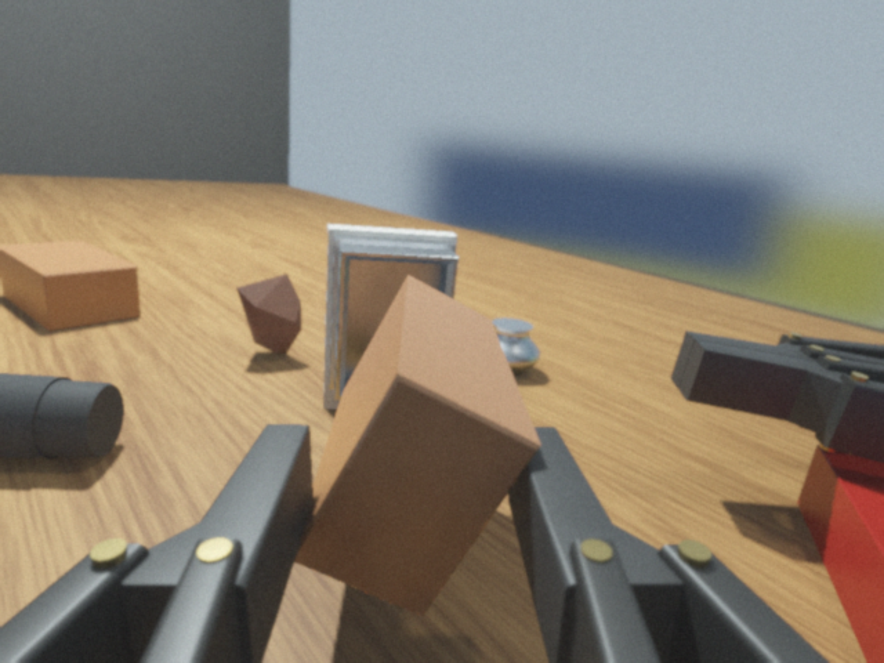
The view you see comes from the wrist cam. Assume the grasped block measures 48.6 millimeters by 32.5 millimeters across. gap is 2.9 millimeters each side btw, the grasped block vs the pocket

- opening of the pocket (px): (395, 330)
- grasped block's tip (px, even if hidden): (415, 355)
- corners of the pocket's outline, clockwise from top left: (350, 260), (449, 265), (436, 392), (344, 392)
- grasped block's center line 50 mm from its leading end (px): (413, 420)
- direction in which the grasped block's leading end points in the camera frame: [-0.03, -0.31, 0.95]
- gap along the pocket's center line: 28.2 mm
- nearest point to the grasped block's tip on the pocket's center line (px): (405, 356)
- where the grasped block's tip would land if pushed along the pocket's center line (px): (404, 329)

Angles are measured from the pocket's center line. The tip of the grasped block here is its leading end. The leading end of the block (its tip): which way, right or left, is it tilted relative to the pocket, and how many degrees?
Right, 8.5°

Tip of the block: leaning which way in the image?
Right

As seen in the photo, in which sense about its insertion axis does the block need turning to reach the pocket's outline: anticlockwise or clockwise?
anticlockwise

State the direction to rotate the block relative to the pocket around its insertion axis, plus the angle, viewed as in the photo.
counterclockwise, 24.2°

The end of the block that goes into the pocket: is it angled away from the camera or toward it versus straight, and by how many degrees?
Away from the camera, 4.3°

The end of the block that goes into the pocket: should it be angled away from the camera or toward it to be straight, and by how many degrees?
Toward the camera, 4.3°

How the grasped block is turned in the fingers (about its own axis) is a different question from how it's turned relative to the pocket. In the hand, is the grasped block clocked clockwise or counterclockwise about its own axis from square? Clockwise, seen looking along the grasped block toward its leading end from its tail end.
clockwise
